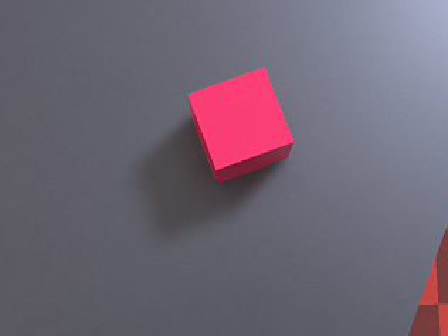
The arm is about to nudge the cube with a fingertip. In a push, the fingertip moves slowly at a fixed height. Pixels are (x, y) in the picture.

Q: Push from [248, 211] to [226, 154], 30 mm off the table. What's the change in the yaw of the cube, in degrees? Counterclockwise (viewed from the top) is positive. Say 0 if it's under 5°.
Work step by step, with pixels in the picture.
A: In the picture, it goes mostly up.
The center of mass is at [239, 127]. Projected to the push's height, it's at [240, 122].
The push's line passes left of the center of mass.
Pushing up, left of the center of mass, turns it clockwise.
Answer: -32
